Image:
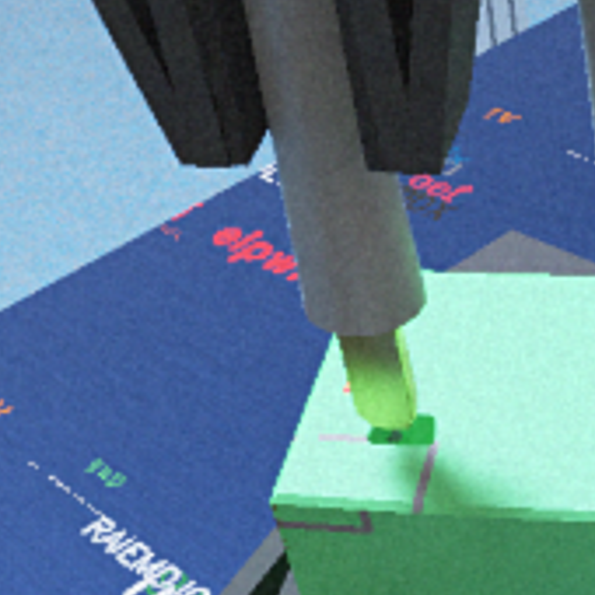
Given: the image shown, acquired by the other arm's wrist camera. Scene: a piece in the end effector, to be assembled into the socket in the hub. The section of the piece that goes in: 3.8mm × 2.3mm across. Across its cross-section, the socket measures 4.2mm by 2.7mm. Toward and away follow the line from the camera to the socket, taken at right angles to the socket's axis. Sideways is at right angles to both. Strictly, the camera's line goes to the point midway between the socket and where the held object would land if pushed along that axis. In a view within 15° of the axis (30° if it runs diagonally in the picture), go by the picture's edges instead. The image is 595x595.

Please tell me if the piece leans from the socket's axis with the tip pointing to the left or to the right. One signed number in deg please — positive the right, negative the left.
0
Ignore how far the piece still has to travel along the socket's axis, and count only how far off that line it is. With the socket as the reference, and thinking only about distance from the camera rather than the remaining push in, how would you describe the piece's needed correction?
Further from the camera
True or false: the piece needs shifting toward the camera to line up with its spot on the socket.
False
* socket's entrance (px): (403, 428)
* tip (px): (393, 420)
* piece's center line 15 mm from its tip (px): (347, 218)
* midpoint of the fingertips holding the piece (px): (326, 133)
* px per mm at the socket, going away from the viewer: 11.0
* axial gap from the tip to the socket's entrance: 2.0 mm
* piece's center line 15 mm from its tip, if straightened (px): (347, 218)
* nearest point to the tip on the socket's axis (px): (397, 404)
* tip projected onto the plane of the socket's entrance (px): (399, 444)
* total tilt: 0°
